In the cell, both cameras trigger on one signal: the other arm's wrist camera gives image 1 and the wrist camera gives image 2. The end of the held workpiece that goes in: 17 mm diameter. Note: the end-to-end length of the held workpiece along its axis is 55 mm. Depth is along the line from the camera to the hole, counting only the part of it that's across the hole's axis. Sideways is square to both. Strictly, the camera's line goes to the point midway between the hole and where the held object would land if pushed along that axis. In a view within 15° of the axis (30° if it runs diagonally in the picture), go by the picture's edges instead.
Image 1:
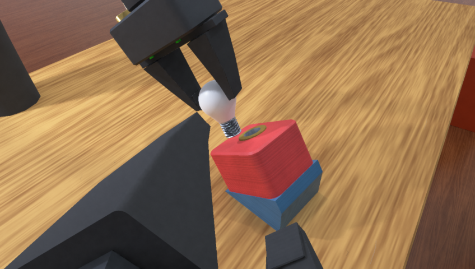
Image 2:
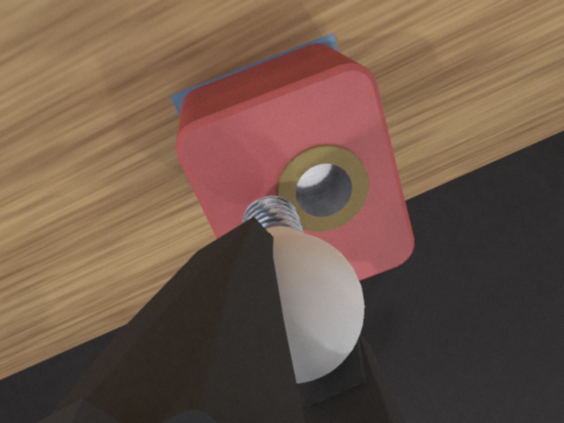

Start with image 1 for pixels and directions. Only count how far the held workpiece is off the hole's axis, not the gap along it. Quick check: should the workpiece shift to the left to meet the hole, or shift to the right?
It should shift to the right.

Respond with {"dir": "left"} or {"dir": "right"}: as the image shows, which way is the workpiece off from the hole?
{"dir": "left"}

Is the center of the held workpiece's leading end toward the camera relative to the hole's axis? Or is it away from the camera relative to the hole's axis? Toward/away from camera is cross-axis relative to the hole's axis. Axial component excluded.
Toward

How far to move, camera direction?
9 mm away from the camera.

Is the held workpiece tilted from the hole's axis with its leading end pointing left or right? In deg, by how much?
Left, 1°

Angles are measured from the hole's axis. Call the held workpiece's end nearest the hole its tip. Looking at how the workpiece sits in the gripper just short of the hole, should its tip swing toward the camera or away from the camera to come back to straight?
Its tip should swing 6° toward the camera.

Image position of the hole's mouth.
x=252, y=131

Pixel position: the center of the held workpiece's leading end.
x=233, y=133

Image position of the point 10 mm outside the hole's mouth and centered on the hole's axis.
x=247, y=123

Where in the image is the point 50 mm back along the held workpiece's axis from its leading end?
x=211, y=86

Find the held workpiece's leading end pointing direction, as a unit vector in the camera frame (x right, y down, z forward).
[0.39, 0.85, 0.36]

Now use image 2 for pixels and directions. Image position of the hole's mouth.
x=324, y=191

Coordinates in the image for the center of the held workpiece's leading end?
x=269, y=217

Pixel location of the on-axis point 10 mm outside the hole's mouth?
x=331, y=204

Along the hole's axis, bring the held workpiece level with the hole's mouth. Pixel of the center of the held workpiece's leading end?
x=266, y=205

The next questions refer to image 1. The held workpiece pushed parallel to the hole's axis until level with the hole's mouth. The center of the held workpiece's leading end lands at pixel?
x=237, y=141
